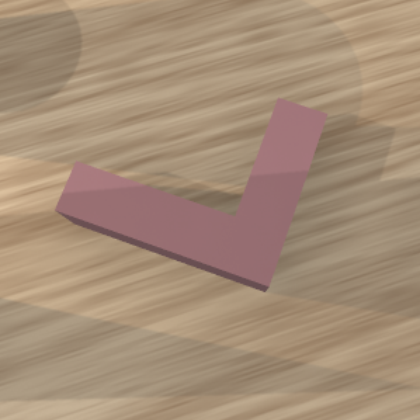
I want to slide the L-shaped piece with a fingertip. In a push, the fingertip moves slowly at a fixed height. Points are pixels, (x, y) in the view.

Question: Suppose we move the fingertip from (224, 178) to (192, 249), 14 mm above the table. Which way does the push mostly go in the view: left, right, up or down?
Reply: down

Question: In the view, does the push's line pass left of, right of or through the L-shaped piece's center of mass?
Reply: Through it

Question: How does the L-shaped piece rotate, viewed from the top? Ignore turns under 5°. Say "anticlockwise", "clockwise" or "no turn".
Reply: no turn
